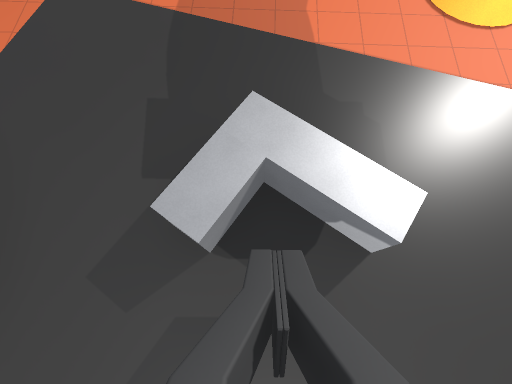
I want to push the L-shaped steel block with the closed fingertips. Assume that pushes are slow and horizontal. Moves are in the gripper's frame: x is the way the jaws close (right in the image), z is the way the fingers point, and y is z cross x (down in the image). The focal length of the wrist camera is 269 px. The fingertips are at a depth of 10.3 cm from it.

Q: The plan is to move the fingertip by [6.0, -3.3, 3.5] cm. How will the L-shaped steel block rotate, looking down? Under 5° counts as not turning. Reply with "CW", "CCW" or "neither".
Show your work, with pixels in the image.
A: The push goes from [274, 272] to [408, 161].
In the image, it goes mostly right.
The center of mass is at [280, 179]. Projected to the push's height, it's at [281, 174].
The push's line passes below the center of mass.
Pushing right, below the center of mass, turns it counterclockwise.
Answer: CCW

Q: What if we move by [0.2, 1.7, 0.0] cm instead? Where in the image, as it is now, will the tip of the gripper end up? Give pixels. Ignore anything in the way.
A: [277, 303]

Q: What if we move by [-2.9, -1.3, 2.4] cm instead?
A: [208, 210]

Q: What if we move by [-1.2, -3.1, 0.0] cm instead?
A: [242, 199]
